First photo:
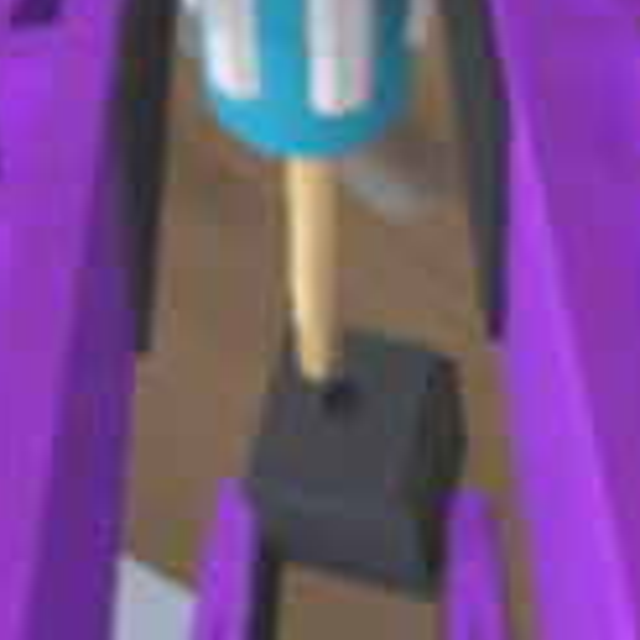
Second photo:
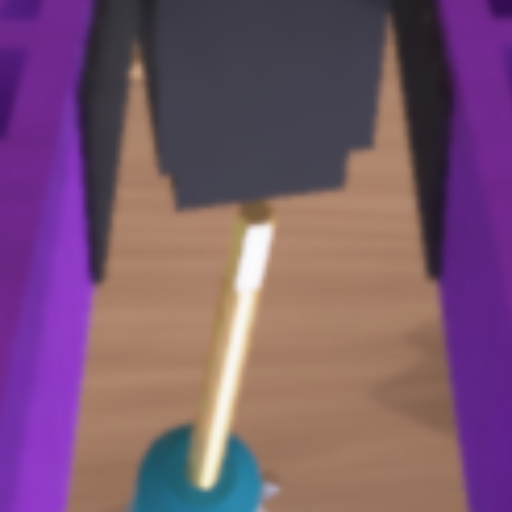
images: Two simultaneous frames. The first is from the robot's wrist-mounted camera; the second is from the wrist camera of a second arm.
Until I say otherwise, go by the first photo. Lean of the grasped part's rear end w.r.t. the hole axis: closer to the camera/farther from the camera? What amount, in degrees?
1° farther
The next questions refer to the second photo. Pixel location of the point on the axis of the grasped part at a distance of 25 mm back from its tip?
(226,356)
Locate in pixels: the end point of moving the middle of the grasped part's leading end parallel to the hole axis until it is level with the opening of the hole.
(260,135)
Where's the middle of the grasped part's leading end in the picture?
(256,212)
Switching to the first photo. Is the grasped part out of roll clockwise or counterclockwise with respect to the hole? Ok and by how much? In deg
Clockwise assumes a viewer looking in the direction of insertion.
Unclear from this view: probably between 12° clockwise and 17° counterclockwise. A closer look or another angle would help.
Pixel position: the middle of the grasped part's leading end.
(319,361)
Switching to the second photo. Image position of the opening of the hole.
(247,136)
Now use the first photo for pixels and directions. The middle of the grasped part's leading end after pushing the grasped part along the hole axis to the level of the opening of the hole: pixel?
(331,398)
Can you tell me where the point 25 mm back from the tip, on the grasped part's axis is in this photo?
(315,239)
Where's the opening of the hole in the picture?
(343,401)
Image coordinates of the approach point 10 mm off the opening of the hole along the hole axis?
(332,365)
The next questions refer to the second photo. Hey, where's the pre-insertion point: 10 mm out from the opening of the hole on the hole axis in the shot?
(244,210)
